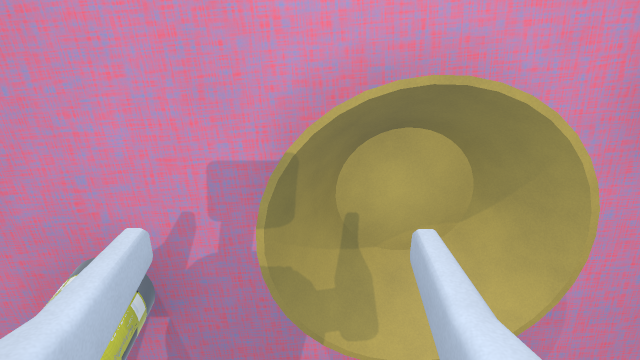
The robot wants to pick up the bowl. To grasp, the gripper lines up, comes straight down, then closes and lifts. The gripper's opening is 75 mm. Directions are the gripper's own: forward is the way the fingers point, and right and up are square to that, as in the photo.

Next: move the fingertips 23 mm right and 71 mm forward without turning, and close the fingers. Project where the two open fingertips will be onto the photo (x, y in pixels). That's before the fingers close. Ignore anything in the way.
(260, 153) and (431, 153)

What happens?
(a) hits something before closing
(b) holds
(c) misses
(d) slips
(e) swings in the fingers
e

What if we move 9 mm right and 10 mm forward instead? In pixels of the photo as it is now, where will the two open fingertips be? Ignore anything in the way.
(191, 227) and (433, 228)

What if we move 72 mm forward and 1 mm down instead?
(208, 153) and (378, 154)

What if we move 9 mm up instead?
(145, 218) and (413, 219)
